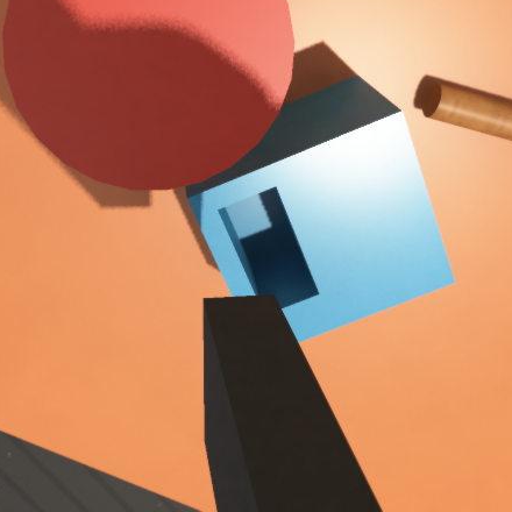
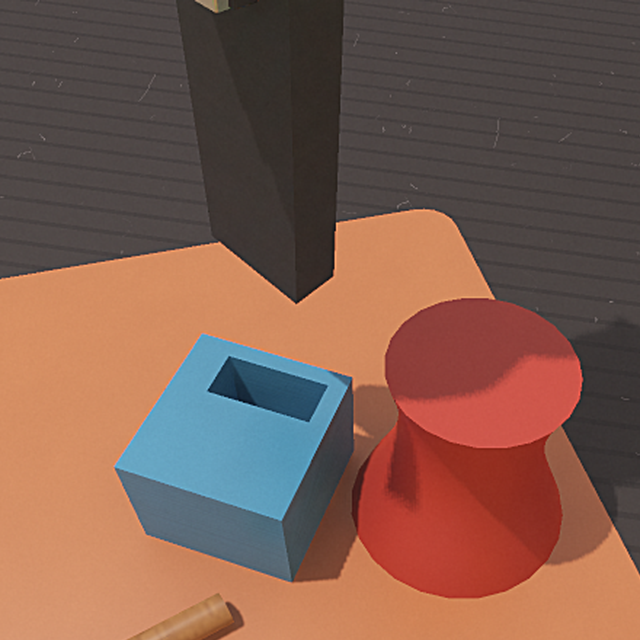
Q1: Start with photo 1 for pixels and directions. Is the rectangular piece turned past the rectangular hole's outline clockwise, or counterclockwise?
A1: clockwise
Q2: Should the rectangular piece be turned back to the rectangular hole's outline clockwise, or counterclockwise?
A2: counterclockwise
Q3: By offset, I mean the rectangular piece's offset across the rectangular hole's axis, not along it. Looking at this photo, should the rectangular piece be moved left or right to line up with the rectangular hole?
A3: It should be moved right.
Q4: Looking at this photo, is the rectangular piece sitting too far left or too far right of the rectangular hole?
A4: It's sitting too far left.
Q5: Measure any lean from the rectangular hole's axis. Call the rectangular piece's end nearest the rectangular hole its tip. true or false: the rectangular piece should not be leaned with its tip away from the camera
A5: true
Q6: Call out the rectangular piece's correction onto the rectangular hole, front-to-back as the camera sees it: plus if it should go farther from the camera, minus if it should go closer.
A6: -2.4 mm
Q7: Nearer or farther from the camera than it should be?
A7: farther
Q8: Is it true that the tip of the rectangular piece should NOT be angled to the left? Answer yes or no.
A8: yes
